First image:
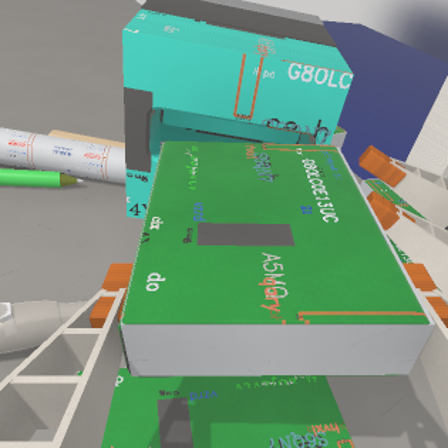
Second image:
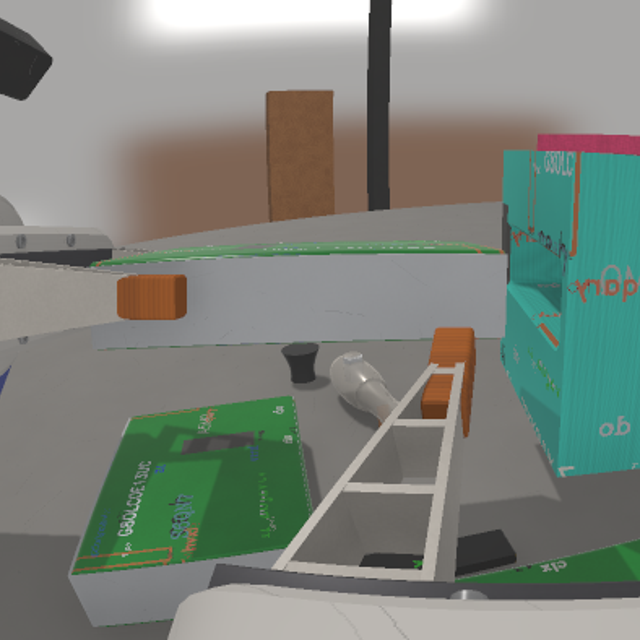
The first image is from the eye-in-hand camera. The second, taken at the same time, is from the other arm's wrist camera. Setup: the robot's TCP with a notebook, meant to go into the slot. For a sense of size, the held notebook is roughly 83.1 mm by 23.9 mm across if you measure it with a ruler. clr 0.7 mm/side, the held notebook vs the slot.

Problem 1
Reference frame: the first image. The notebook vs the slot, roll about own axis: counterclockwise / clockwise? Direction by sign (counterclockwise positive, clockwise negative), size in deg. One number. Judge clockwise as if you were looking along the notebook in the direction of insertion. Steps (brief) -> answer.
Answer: Across its leading end, its midline runs from (163, 164) to (333, 168)
Matched to the slot, that would run from (163, 154) to (330, 178)
So it's rolled about 7° counterclockwise
Final answer: 7
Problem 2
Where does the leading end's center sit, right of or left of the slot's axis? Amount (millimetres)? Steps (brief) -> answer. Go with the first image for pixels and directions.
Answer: Leading end at (249, 166), slot at (232, 147)
Gap along the axis ≈ 18.5 mm
Pushed straight in, it lands at (248, 149)
Its miss has a component of 16.7 px right
Scale that way ≈ 1.94 px/mm
Offset = 16.7 / 1.94 = 8.6 mm
Final answer: right, 8.6 mm
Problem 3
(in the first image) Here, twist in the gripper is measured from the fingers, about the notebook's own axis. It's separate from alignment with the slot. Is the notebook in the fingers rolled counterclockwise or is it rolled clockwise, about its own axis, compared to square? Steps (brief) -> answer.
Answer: Across its leading end, its midline runs from (163, 164) to (333, 168)
Square in the fingers, that would run from (163, 168) to (334, 165)
So it's rolled about 2° clockwise
Final answer: clockwise
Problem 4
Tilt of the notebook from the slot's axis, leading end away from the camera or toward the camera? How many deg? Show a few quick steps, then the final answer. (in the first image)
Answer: If it were straight, the notebook would be seen about 27° from end-on
It's seen about 26° from end-on
Its tail end leans 27 - 26 = 1° toward the camera, so its leading end points away from the camera
Final answer: away, 1°
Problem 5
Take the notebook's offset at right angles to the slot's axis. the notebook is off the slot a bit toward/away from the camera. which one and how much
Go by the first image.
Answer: away, 1.1 mm
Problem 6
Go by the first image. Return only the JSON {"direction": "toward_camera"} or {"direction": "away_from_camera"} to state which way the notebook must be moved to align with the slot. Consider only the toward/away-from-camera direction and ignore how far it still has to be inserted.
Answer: {"direction": "toward_camera"}
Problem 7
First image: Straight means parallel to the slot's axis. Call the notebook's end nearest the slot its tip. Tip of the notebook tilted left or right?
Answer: Left
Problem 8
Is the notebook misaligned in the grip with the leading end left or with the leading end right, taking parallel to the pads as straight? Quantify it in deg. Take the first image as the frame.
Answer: left, 2°
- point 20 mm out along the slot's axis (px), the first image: (231, 166)
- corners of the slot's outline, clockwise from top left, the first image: (149, 108), (318, 137), (304, 182), (148, 157)
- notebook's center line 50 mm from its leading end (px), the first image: (257, 224)
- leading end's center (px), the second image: (478, 280)
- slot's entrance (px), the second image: (527, 275)
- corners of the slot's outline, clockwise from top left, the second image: (507, 224), (561, 262), (557, 349), (506, 283)
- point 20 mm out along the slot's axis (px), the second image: (471, 276)
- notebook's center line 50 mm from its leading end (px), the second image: (326, 282)
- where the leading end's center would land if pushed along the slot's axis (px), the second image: (533, 279)
